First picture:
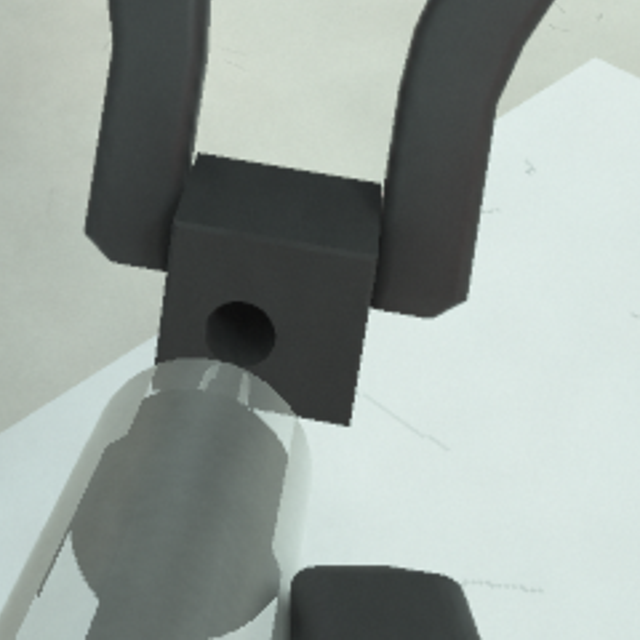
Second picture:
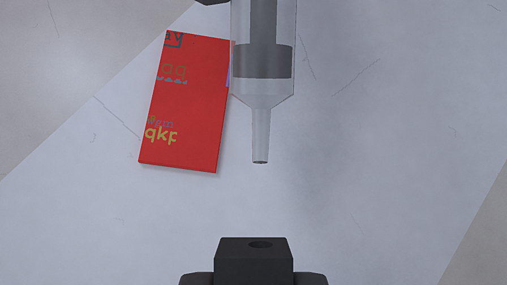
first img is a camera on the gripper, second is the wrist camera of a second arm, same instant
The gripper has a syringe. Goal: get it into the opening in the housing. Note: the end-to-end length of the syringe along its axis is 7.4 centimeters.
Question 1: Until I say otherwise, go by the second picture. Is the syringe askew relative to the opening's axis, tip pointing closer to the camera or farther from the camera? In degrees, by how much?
8 deg farther

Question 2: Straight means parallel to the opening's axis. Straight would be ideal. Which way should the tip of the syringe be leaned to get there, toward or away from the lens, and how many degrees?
Toward the lens, 8°

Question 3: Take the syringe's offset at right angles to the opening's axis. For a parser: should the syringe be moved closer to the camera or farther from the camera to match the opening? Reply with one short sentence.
It should be moved farther from the camera.

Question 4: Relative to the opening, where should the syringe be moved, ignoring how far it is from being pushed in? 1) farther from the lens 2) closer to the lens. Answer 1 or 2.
1

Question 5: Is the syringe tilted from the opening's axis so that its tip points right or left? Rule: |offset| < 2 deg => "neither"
neither

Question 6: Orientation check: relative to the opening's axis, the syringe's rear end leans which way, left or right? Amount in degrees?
1 deg right
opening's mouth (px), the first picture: x=239, y=334
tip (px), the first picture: x=225, y=385
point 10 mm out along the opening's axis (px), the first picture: x=226, y=395
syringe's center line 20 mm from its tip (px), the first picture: x=187, y=507
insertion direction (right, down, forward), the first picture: [0.18, -0.23, 0.96]
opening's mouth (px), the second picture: x=260, y=244
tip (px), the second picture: x=260, y=162
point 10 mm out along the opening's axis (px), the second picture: x=260, y=200
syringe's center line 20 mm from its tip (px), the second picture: x=262, y=65
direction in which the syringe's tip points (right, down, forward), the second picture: [-0.02, 0.99, 0.14]
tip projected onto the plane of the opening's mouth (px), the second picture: x=260, y=251
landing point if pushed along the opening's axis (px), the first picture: x=251, y=271
